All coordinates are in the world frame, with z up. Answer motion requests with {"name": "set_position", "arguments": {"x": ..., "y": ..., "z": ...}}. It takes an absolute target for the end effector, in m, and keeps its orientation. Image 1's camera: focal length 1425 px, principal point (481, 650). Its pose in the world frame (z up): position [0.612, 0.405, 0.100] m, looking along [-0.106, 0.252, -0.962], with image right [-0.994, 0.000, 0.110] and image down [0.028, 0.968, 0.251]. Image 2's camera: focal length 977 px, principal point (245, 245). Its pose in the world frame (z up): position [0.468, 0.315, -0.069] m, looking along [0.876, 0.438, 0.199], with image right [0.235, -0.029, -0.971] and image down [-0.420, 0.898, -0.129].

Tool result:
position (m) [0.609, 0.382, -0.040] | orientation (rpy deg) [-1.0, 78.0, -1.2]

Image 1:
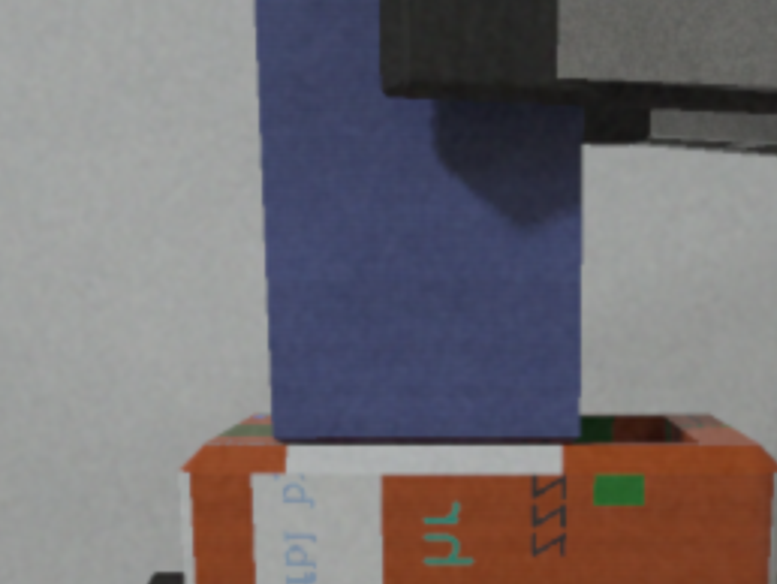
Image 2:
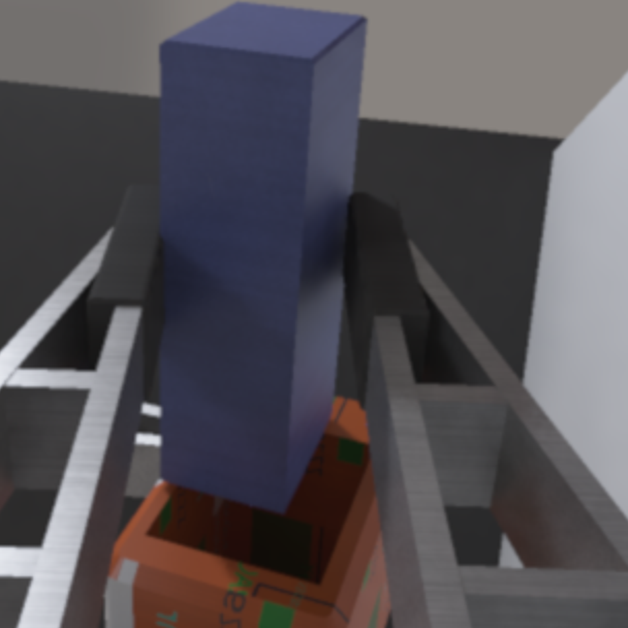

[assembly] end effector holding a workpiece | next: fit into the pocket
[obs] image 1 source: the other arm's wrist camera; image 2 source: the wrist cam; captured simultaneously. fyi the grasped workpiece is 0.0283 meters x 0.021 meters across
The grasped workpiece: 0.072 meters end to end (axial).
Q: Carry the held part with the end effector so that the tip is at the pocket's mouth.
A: {"name": "set_position", "arguments": {"x": 0.600, "y": 0.382, "z": -0.045}}
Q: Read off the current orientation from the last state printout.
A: [-1.0, 78.0, -1.2]
